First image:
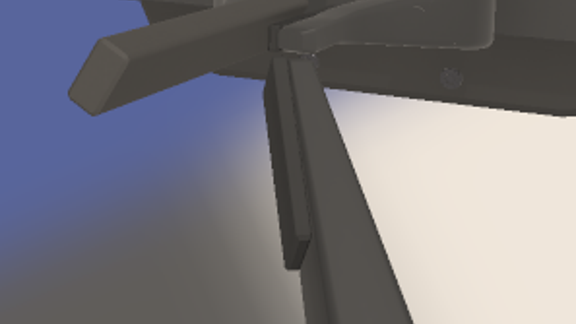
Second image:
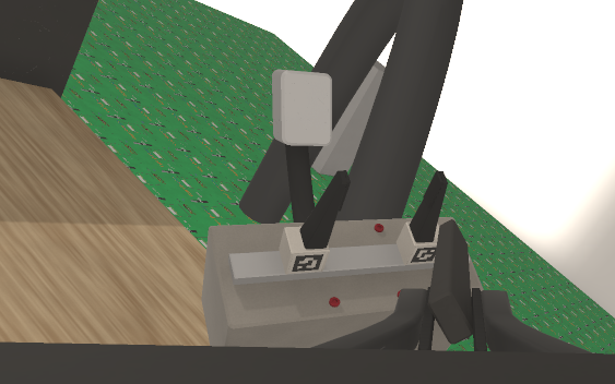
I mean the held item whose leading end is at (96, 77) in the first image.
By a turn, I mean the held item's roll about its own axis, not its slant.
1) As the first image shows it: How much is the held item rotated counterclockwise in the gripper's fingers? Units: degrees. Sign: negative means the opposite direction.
-29
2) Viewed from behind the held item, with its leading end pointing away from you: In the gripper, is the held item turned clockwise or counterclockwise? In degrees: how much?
counterclockwise, 29°
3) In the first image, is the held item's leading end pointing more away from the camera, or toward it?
toward
